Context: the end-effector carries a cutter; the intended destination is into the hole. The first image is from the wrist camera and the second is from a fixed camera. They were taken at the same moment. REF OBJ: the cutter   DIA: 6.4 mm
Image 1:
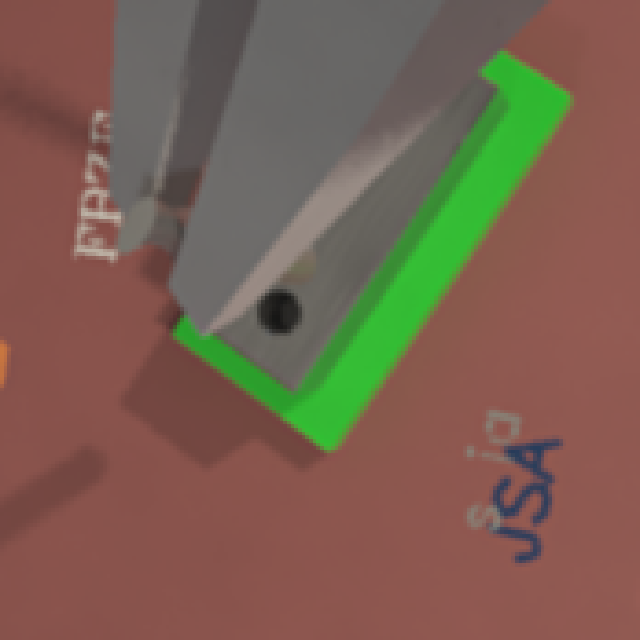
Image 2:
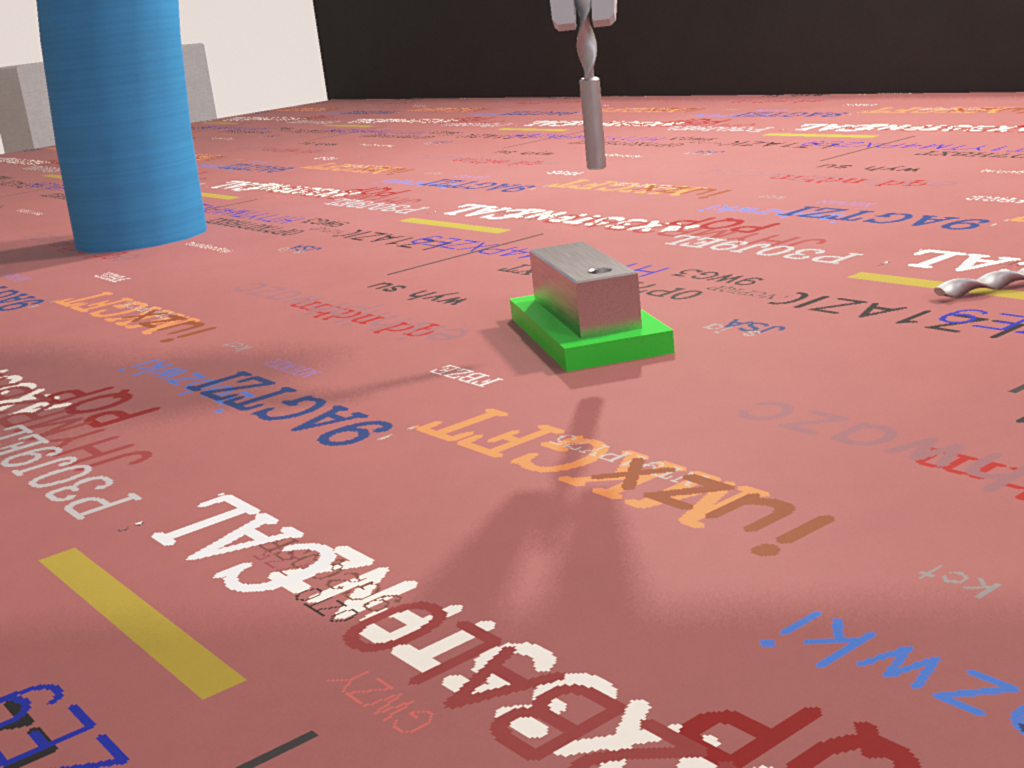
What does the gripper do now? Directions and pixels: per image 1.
Move the cutter 10.6 mm to the left and 6.2 mm toward the bottom of the picture. Then slide it straight in.
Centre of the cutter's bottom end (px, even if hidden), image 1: (295,262)
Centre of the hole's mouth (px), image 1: (278,311)
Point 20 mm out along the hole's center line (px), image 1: (245,308)
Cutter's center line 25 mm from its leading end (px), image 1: (248,251)
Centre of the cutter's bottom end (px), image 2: (596,168)
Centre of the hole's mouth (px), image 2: (599,270)
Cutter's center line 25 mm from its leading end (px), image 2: (590,90)
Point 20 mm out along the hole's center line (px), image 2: (594,209)
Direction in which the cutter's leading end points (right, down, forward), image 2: [0.10, 0.95, 0.30]
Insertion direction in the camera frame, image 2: [0.11, 0.95, 0.30]
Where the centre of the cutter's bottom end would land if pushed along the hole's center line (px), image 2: (605,262)
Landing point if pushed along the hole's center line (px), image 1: (341,275)
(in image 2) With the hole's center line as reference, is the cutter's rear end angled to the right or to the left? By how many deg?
0 degrees
